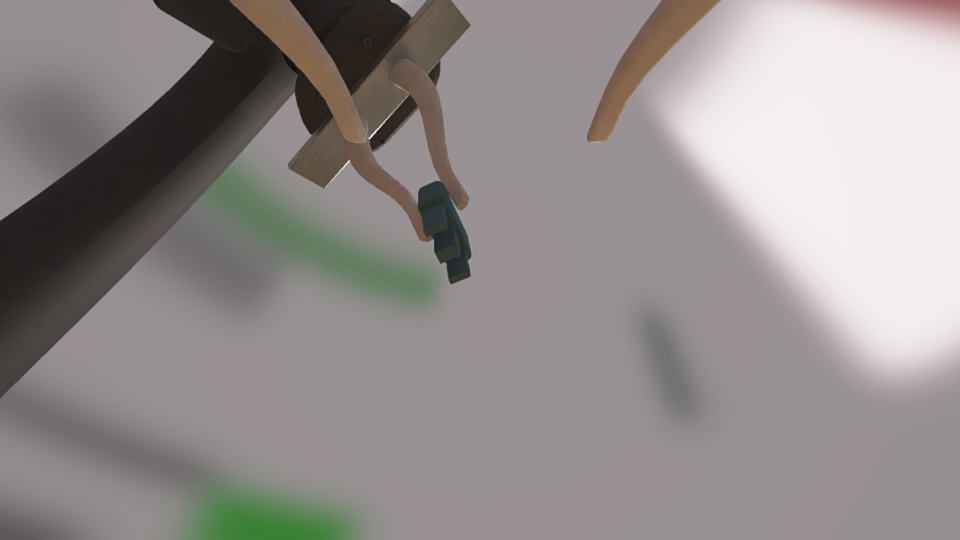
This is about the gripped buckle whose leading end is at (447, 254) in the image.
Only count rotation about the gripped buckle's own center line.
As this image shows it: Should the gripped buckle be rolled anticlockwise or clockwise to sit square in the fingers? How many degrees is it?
22° anticlockwise
